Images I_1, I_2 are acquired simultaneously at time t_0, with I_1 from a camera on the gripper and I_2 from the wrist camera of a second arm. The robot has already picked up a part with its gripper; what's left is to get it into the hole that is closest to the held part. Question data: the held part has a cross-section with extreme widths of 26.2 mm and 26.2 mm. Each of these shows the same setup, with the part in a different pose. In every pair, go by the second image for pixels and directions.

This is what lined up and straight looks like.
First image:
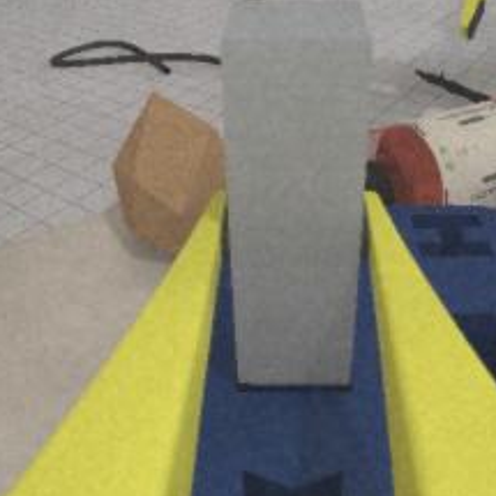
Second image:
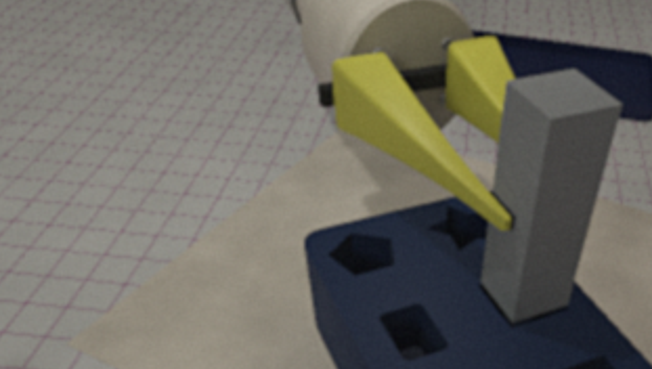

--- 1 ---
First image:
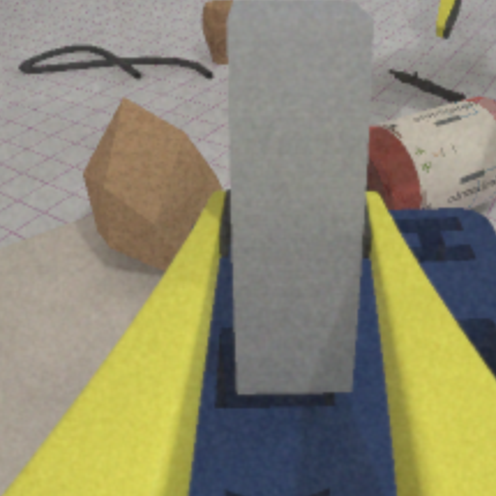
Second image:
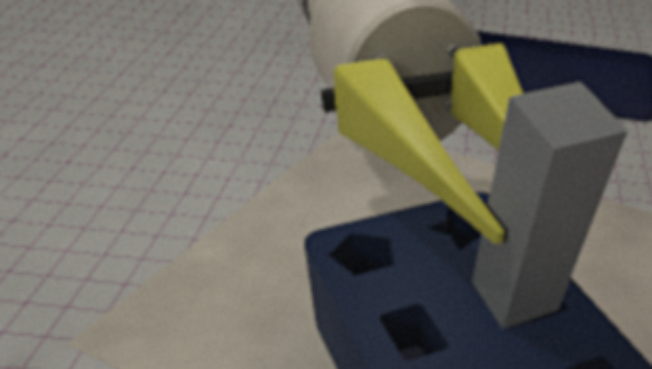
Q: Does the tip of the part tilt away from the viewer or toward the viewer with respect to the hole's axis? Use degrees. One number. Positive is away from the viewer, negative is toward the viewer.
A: 6
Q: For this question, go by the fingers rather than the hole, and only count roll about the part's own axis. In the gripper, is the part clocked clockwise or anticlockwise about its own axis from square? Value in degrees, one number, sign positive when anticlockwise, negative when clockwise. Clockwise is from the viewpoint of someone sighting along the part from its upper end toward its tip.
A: 3
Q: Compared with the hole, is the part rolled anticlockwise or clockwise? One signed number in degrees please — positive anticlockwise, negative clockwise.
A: 0
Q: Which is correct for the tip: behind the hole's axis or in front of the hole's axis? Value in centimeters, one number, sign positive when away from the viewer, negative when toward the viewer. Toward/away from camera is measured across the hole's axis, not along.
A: -0.3
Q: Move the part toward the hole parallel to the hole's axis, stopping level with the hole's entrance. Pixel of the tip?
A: (514, 299)
